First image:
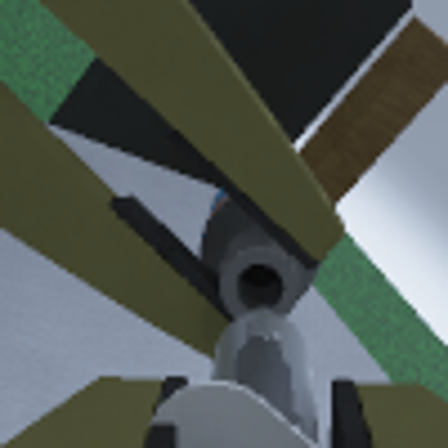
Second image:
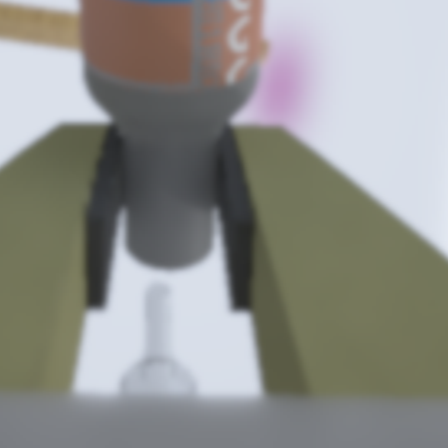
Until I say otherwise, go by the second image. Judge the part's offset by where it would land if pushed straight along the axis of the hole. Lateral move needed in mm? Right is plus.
1.7 mm
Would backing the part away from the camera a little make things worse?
Yes
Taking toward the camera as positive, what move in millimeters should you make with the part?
2.1 mm
